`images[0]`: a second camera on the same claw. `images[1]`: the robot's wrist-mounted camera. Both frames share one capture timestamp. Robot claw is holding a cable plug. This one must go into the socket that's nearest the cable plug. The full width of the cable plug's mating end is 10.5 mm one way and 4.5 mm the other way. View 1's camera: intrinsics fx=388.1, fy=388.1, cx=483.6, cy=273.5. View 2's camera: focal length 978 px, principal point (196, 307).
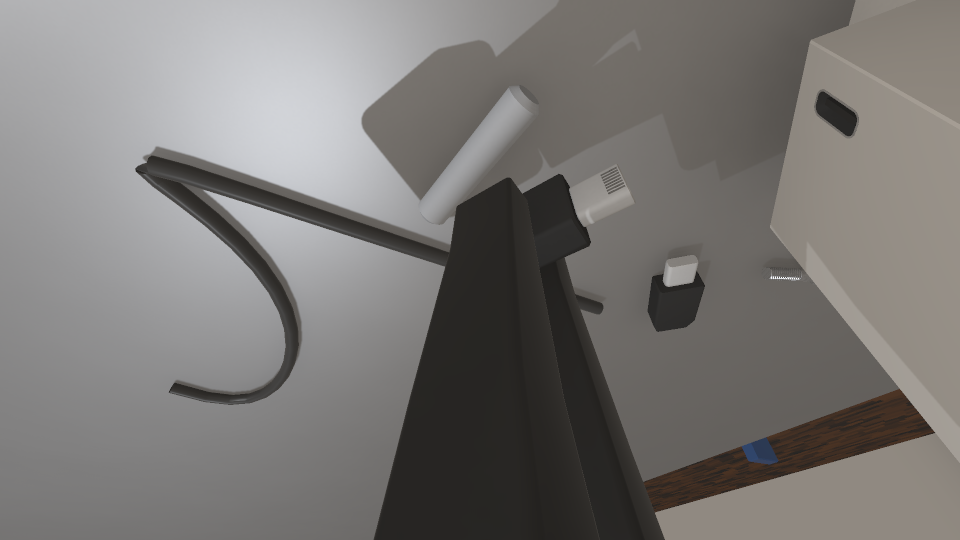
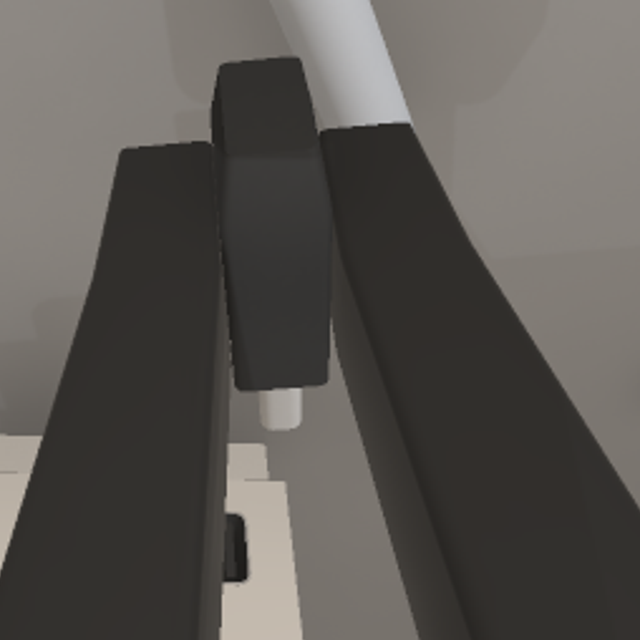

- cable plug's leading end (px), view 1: (626, 182)
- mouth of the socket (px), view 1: (835, 113)
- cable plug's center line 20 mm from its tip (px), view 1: (540, 225)
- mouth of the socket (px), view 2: (230, 547)
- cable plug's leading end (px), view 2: (277, 392)
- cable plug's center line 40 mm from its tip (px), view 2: (265, 107)
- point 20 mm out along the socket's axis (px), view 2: (253, 472)
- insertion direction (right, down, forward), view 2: [-0.12, 0.65, 0.75]
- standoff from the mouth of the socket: 37 mm
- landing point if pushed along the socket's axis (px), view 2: (229, 547)
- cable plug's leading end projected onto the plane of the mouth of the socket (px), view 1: (835, 113)

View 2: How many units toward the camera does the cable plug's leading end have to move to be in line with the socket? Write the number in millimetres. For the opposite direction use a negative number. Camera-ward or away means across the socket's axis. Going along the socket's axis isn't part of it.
0

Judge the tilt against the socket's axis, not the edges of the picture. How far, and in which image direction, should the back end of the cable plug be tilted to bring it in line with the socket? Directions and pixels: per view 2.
11° to the right

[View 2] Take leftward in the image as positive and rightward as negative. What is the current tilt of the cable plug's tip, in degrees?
-11°

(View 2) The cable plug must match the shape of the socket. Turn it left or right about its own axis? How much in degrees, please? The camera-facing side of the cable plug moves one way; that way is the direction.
0°
